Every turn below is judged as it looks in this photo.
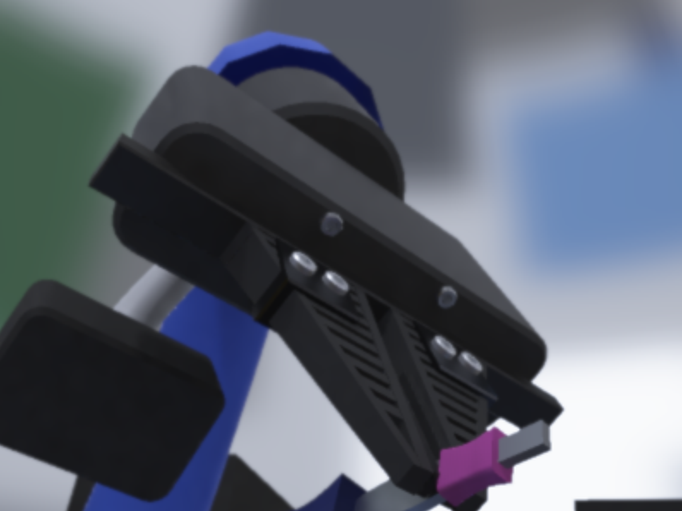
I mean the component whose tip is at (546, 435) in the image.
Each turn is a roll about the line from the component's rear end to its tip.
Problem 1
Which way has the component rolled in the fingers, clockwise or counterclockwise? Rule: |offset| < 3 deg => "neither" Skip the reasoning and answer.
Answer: clockwise
